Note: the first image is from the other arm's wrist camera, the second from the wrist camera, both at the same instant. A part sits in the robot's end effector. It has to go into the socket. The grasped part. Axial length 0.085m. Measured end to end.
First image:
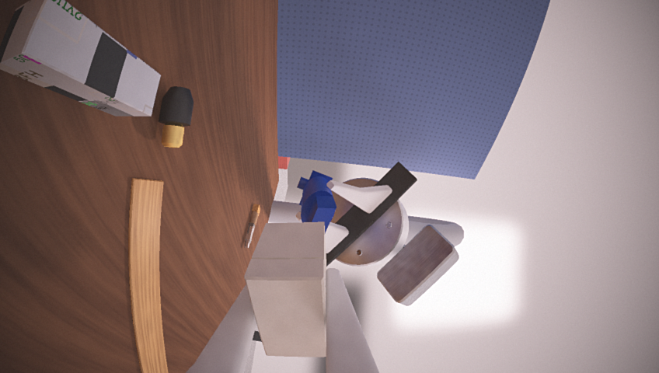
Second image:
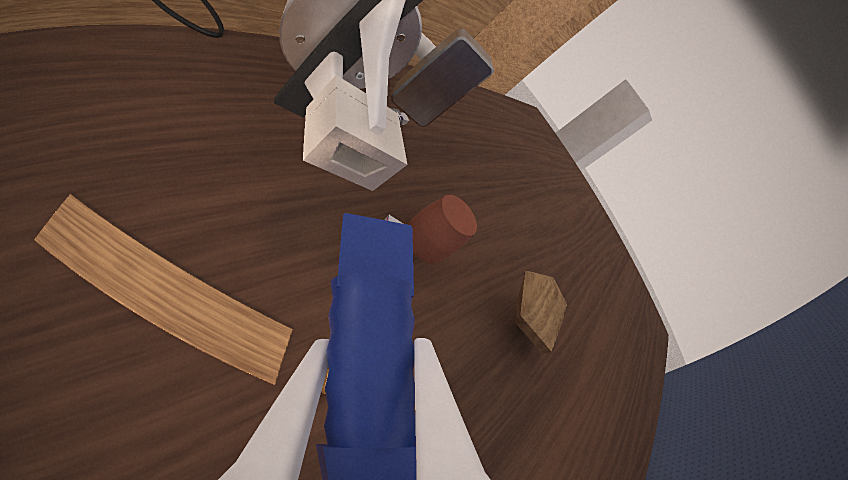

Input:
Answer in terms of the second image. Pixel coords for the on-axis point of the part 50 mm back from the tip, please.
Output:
[371, 398]
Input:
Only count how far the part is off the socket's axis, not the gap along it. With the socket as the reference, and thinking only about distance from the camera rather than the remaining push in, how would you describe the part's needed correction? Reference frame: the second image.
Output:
Further from the camera
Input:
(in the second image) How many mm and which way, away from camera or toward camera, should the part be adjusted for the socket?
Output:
5.4 mm away from the camera.
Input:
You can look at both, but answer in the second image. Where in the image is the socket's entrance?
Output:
[356, 162]
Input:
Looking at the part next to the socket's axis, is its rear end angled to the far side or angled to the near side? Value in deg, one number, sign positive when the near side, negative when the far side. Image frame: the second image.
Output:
1
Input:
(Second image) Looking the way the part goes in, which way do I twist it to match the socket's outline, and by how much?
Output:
Clockwise, 25°
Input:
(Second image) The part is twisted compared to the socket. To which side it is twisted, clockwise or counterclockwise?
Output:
Counterclockwise
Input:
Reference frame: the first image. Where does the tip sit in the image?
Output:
[319, 224]
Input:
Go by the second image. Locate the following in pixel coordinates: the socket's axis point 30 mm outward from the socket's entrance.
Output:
[362, 234]
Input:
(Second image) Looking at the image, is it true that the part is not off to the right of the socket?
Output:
No
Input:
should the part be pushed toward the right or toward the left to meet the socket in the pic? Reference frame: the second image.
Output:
toward the left
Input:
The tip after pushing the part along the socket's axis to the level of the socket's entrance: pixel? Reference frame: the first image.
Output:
[317, 264]
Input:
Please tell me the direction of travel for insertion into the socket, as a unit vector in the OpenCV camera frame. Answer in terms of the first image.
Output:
[0.01, 0.34, -0.94]
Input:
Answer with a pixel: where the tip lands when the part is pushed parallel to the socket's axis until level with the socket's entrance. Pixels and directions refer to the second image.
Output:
[366, 150]
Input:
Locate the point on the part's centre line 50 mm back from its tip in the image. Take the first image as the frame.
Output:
[316, 196]
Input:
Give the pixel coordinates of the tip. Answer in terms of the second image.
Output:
[374, 225]
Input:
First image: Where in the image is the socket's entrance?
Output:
[298, 263]
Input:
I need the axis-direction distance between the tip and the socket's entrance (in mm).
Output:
30.7 mm
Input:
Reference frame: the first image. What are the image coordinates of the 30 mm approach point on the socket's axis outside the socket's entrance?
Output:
[304, 224]
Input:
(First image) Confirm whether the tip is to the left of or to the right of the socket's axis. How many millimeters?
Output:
Right, 6.8 mm
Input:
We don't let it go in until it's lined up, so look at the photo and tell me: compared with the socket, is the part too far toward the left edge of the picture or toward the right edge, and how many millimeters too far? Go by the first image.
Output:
Toward the right edge, 6.8 mm
